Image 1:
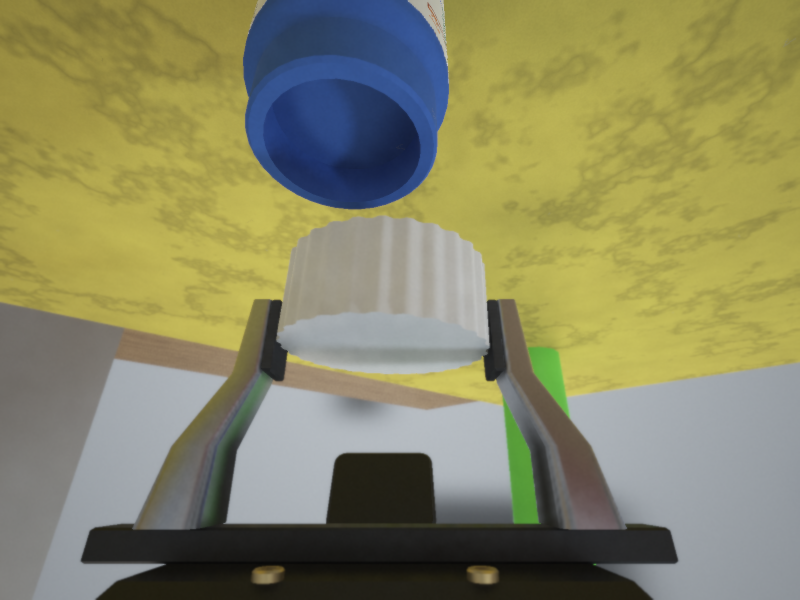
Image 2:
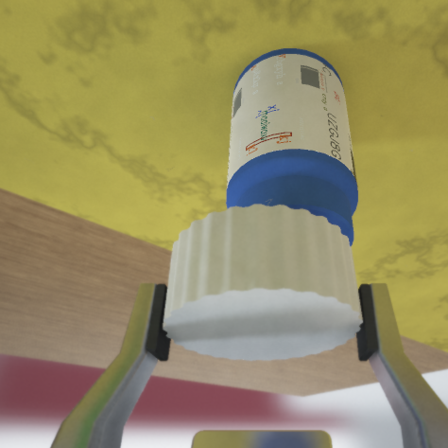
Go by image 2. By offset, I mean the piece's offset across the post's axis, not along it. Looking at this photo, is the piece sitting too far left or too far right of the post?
It's sitting too far left.

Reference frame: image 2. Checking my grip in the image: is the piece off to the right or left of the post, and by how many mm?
Left, 10.1 mm

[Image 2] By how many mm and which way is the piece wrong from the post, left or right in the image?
10.1 mm left

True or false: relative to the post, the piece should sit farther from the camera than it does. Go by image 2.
True

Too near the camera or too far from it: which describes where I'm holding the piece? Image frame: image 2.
Too near the camera.
